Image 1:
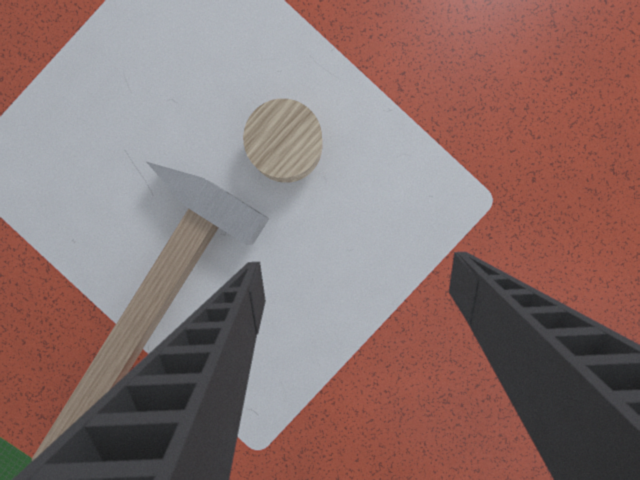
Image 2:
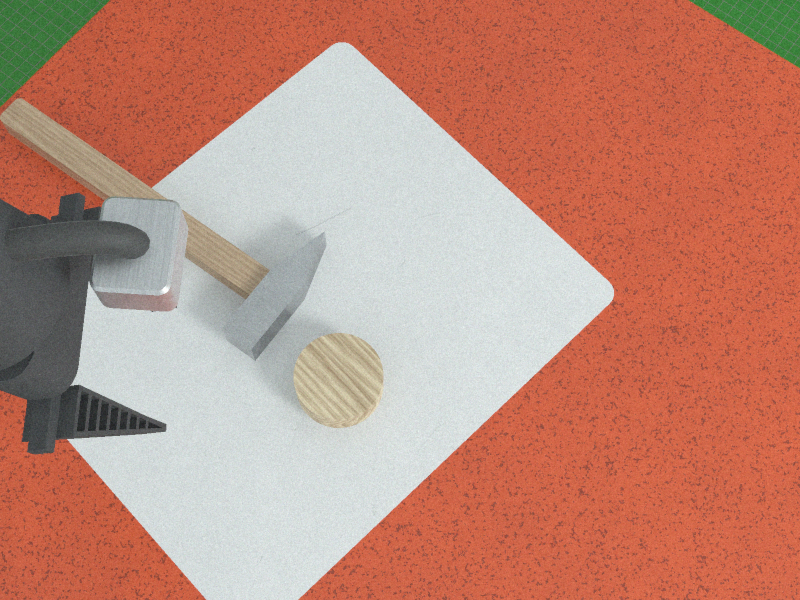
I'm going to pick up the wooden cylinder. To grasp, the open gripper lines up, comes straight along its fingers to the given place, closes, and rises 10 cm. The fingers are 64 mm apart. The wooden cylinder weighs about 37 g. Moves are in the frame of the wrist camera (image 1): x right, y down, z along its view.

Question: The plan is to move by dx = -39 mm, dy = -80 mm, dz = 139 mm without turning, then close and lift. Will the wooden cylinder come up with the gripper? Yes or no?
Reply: Yes
